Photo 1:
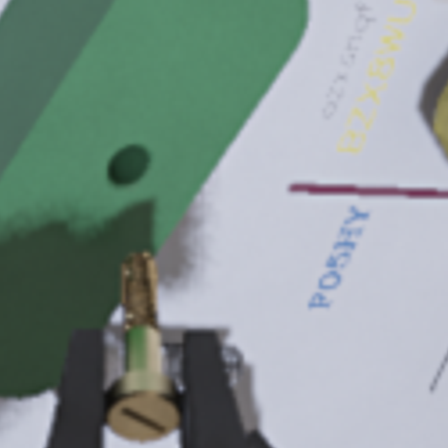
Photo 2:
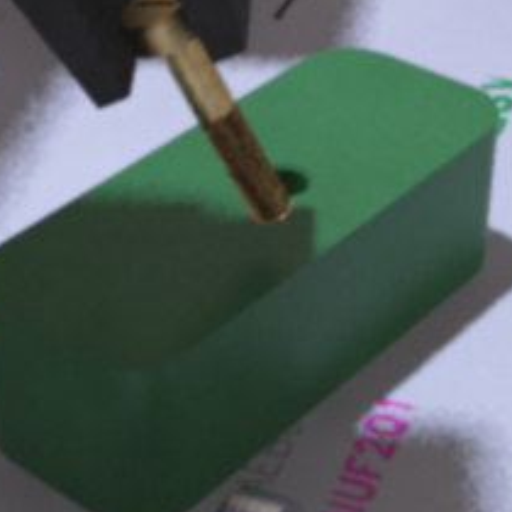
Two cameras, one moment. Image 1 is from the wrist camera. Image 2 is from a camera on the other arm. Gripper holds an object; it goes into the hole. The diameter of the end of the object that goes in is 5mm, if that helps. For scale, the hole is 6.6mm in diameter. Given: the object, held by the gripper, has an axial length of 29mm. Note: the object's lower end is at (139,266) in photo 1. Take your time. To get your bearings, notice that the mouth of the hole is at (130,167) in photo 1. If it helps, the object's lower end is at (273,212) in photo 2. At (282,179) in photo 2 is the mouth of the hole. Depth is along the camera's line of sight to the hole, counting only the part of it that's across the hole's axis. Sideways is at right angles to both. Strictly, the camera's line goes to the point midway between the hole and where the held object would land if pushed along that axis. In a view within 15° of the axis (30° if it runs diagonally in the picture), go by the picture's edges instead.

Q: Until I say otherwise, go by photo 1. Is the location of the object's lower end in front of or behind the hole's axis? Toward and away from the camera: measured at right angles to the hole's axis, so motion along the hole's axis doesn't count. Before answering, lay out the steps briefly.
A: Photo 1: tip at (139,266), hole at (130,167)
Photo 2: tip at (273,212), hole at (282,179)
Let g be the gap along the axis, d the offset away from photo 1's camera, and s the offset to the right in photo 1
s ≈ -7.7 mm
In photo 1 it looks 11.2 mm out along the axis: 0.65 g + 0.76 d + 0.03 s = 11.2
In photo 2 it looks -3.7 mm out along the axis: 0.84 g - 0.47 d + 0.27 s = -3.7
Solving: g = 4.4 mm, d = 11.3 mm
So: Behind
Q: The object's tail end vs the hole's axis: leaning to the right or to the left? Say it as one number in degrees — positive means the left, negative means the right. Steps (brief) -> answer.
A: Tip at (139,266)
20 mm back along its center line: (142,365)
If it were straight, that would be at (207,352)
The difference has a component of 57.7 px to the left
At about 7.81 px/mm, that's 57.7 / 7.81 = 7.4 mm
Its tail end leans asin(7.4 / 20) = 22° that way, so its tip points to the right
So: 22
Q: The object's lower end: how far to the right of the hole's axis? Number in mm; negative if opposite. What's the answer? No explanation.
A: -7.7
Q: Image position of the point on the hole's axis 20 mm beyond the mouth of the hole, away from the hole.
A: (199,247)
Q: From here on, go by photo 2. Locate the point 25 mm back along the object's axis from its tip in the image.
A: (175,37)
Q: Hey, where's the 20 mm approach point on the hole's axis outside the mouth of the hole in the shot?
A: (283,35)
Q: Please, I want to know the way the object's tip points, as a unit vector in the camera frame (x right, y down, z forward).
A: [0.44, 0.73, 0.52]
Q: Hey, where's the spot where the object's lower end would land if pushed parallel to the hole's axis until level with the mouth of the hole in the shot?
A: (273,243)
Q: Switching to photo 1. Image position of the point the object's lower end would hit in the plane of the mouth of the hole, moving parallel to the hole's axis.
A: (125,248)
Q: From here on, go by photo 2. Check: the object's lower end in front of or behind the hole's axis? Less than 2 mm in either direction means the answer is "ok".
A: In front
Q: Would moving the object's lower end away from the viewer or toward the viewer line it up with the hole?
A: Away
